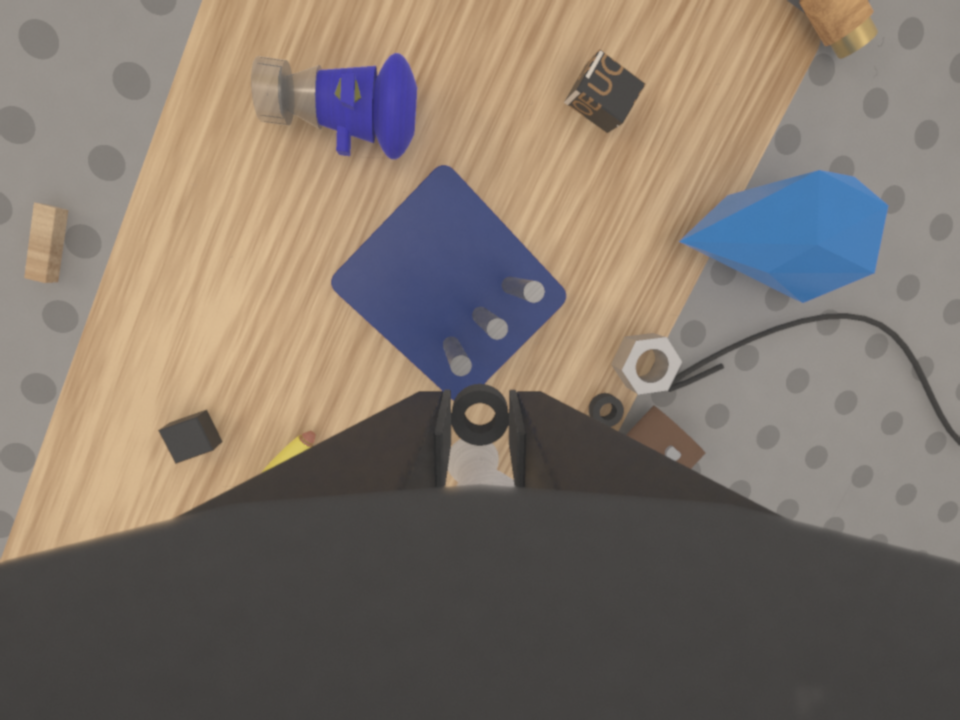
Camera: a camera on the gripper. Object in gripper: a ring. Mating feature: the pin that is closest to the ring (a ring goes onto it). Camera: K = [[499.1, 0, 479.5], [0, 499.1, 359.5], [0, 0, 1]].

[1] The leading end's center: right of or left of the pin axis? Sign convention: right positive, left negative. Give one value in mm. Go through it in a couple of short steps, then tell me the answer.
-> Leading end at (480, 410), pin at (461, 365)
Gap along the axis ≈ 46.1 mm
Pushed straight on, it lands at (463, 373)
Its miss has a component of 2.1 px right
Scale that way ≈ 2.69 px/mm
Offset = 2.1 / 2.69 = 0.8 mm
Answer: 0.8
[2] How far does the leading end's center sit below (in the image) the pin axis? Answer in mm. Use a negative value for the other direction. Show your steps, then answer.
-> Leading end at (480, 410), pin at (461, 365)
Gap along the axis ≈ 46.1 mm
Pushed straight on, it lands at (463, 373)
Its miss has a component of 7.5 px down in the image
Scale that way ≈ 2.63 px/mm
Offset = 7.5 / 2.63 = 2.9 mm
Answer: 2.9
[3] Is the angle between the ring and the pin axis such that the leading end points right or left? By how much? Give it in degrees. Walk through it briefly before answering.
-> Leading end at (480, 410)
10 mm back along its center line: (480, 423)
If it were straight, that would be at (485, 421)
The difference has a component of 5.1 px left
At about 3.78 px/mm, that's 5.1 / 3.78 = 1.3 mm
Its back end leans asin(1.3 / 10) = 7° that way, so its leading end points right
Answer: Right, 7 deg
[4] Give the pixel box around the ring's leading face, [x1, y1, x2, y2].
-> [452, 383, 507, 436]
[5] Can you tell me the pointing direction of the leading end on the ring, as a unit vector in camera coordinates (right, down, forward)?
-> [0.00, -0.24, 0.97]
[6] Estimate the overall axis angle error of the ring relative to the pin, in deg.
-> 8 deg
